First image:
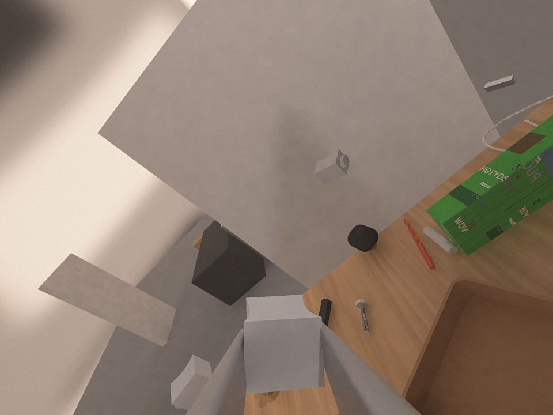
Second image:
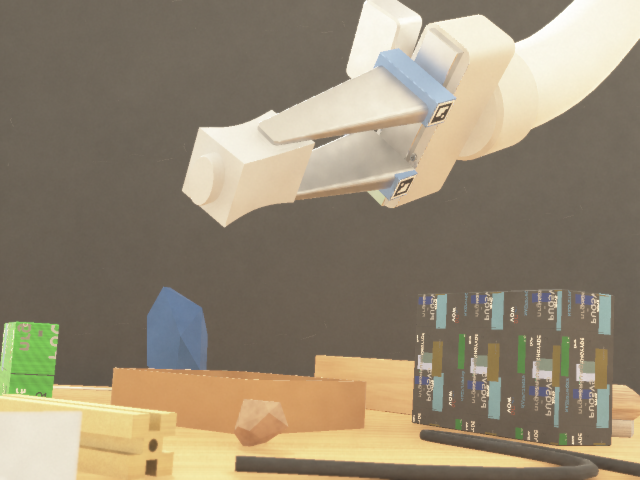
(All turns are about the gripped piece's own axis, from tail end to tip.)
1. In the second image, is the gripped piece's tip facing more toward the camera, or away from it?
Toward
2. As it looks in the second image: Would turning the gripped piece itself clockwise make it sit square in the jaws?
Yes
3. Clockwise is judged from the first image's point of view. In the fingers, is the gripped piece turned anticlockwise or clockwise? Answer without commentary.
Clockwise
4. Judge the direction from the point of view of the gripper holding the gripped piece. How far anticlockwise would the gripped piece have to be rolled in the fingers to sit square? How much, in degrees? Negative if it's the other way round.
5
